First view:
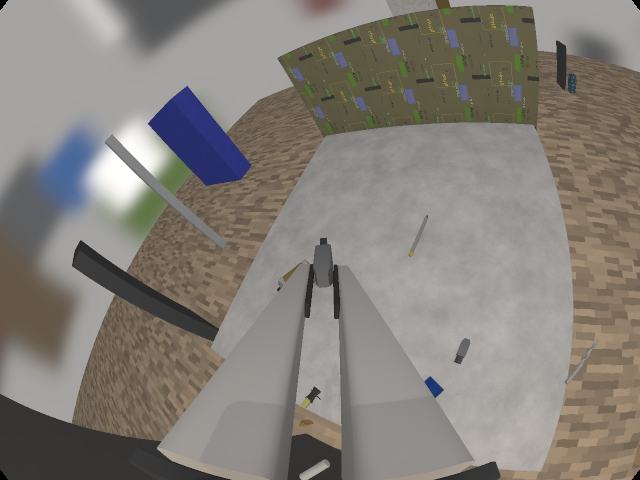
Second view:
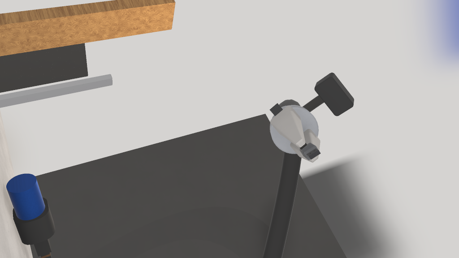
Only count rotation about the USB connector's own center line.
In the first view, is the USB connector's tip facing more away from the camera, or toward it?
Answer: away
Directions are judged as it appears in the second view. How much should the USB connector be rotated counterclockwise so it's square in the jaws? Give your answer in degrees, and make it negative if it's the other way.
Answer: 8
